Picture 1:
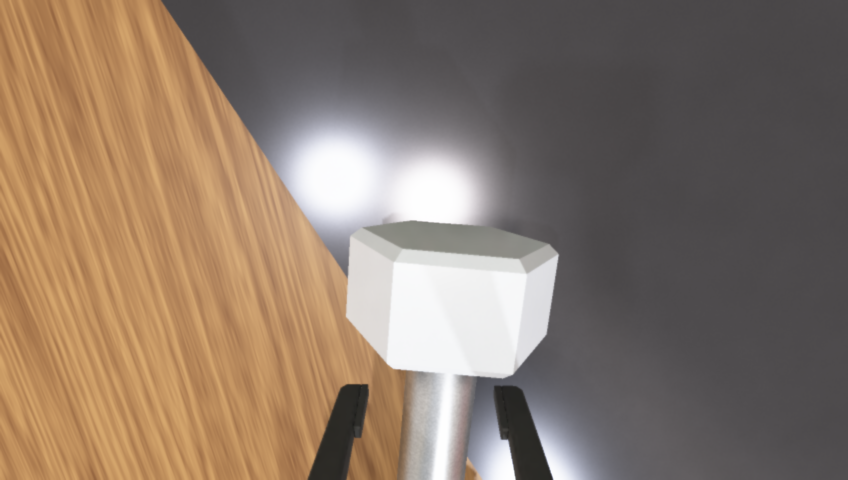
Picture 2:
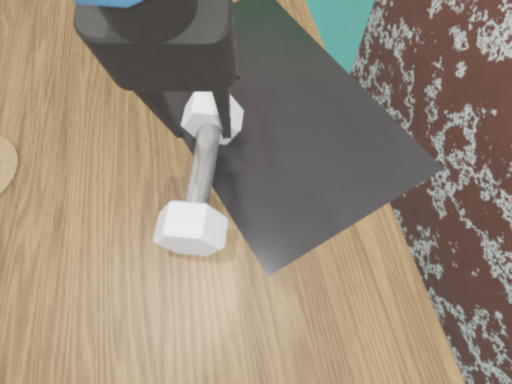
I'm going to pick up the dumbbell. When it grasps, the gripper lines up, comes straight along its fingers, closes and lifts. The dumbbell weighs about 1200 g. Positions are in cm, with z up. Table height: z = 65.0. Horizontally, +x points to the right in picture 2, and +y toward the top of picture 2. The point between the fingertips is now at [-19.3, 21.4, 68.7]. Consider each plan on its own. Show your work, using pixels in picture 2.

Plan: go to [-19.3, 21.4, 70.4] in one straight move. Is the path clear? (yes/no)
Path of the gripper's tip: [204, 136] to [201, 126]
Height above the table: 3.7 cm to 5.4 cm
Nothing is in the way.
Answer: yes

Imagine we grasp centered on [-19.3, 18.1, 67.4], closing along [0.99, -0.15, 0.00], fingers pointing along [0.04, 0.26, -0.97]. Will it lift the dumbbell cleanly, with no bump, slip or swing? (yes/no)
Open fingertips: [185, 166] and [222, 172]
Their height above the table: 2.4 cm
Way in: clear.
The fingers overlap it by 1.7 cm from their tips.
Width at the pads: 2.3 cm
Once gripped, the pads press on it head-on.
Weight: about 1200 g
Center of mass: [202, 168]
The pads can hold that.
Answer: yes

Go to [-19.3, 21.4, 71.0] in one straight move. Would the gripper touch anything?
Path of the gripper's tip: [204, 136] to [200, 122]
Height above the table: 3.7 cm to 6.0 cm
Nothing is in the way.
Answer: No
